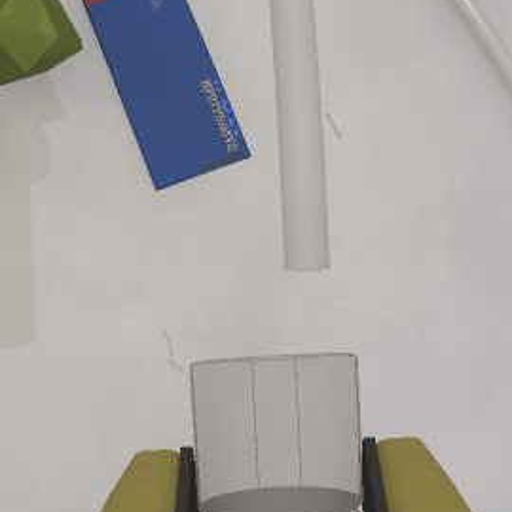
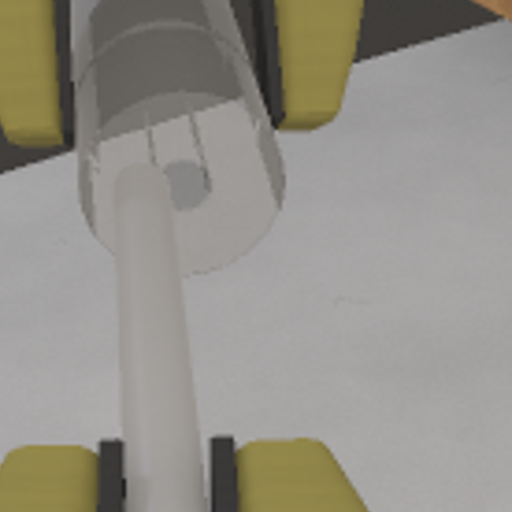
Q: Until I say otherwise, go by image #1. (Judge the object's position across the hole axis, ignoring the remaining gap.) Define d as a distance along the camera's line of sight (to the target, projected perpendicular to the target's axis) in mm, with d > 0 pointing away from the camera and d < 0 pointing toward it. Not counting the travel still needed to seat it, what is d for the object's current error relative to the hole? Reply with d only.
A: -4.8

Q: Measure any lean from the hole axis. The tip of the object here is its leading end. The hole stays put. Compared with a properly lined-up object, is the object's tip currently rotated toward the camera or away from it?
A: The tip is rotated 3° away from the camera.

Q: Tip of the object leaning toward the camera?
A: No

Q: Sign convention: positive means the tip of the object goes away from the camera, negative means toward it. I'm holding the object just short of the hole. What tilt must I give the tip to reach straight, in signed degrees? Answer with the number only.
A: -3

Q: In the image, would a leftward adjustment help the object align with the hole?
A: Yes

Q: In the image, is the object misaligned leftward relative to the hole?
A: No

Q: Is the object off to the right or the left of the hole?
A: It's off to the right.
